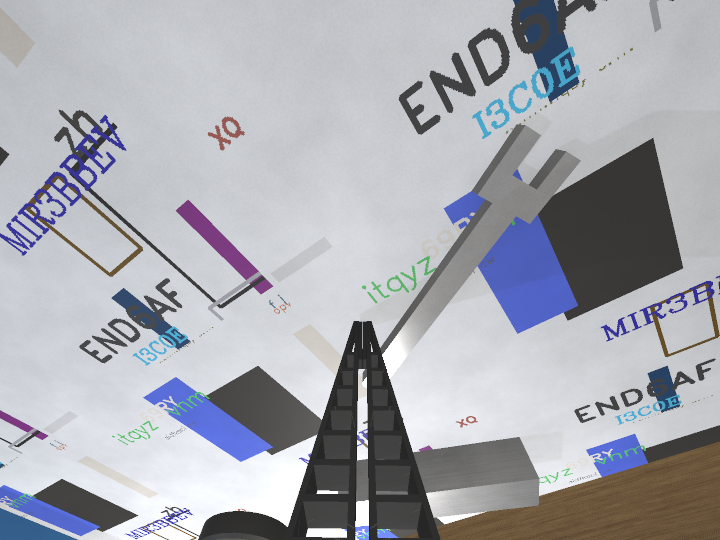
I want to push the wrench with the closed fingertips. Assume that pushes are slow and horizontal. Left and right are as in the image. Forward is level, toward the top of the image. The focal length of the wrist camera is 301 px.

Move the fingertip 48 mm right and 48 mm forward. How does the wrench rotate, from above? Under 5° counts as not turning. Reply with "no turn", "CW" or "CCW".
no turn

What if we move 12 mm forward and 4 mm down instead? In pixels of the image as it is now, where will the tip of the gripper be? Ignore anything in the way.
(362, 306)
